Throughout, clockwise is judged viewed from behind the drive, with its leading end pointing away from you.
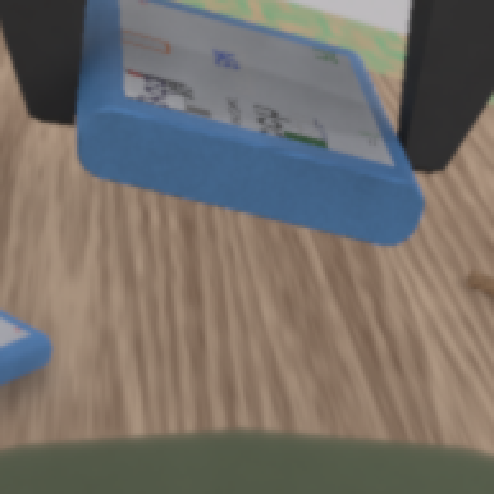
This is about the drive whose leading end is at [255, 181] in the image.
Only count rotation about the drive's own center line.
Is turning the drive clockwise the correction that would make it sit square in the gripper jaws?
yes
